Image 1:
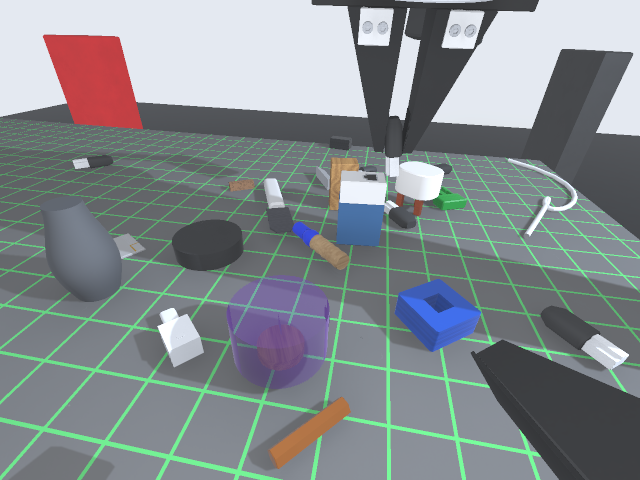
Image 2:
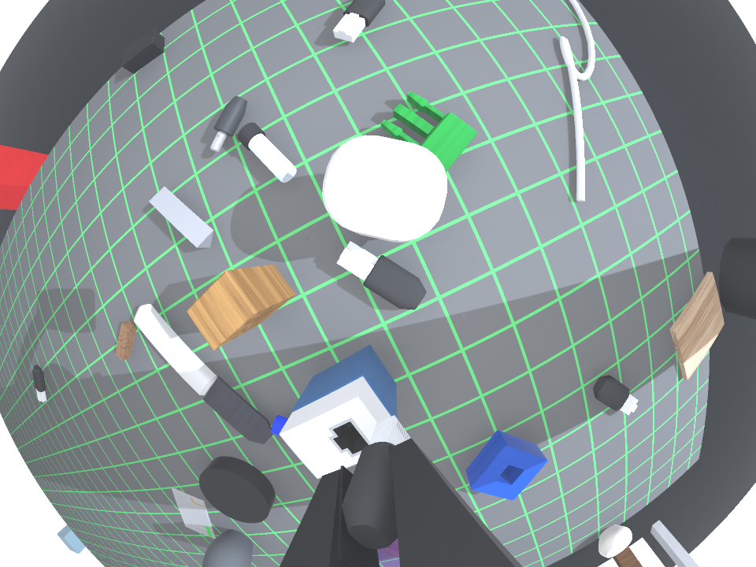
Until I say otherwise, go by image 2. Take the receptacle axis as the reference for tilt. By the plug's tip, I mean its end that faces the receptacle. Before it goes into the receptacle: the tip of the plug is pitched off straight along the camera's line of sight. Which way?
Toward the lens
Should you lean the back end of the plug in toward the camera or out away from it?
toward
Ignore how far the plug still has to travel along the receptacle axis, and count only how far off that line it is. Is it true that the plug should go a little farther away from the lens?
Yes
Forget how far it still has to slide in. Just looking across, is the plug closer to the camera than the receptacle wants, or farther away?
closer
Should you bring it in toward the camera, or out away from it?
Out away from it
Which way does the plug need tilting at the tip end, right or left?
Left
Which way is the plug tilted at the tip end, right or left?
Right
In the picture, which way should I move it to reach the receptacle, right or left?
left
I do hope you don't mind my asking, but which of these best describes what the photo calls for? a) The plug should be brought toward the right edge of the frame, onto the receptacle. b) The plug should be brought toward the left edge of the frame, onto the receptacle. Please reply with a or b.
b
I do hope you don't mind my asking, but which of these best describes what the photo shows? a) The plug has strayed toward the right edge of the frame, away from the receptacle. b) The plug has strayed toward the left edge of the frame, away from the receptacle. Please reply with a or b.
a
